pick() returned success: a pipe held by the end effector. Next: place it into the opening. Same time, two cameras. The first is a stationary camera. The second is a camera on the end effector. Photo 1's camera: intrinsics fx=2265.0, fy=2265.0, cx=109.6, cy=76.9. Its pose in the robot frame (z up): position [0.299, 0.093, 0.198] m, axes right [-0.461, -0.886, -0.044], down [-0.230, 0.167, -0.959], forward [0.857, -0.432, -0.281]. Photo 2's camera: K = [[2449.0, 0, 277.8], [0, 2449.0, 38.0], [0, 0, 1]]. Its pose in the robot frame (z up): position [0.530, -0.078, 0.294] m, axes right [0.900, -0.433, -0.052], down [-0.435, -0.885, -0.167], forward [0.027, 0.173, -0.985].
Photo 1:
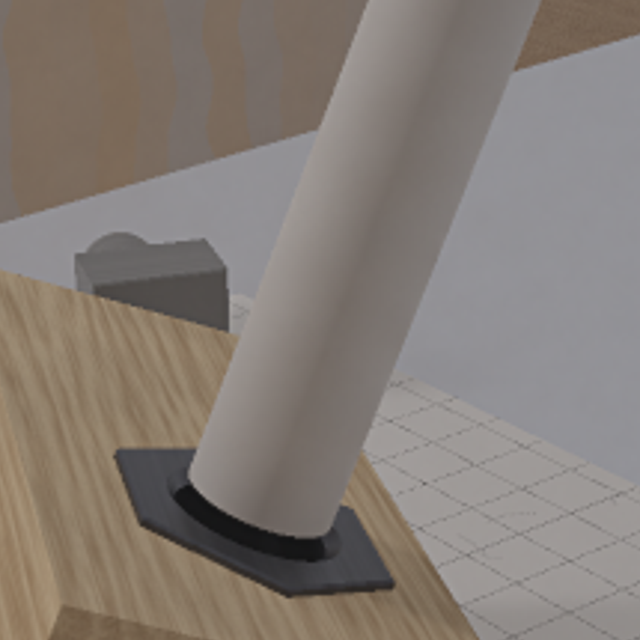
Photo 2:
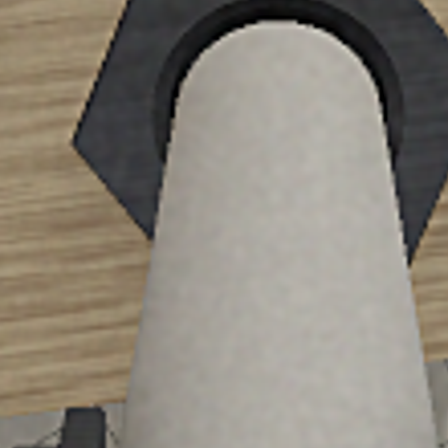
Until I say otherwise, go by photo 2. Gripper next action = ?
It's lined up and straight, so slide it straight in.
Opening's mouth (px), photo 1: [254, 512]
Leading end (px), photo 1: [260, 498]
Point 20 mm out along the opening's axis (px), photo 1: [307, 377]
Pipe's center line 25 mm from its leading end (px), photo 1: [326, 328]
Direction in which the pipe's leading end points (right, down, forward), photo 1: [-0.33, 0.92, 0.21]
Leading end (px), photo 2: [278, 122]
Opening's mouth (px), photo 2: [278, 117]
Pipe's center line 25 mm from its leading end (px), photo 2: [278, 193]
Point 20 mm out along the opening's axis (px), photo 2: [278, 171]
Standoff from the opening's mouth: 2.2 mm
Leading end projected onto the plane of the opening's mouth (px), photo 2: [278, 117]
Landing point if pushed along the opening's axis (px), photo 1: [254, 512]
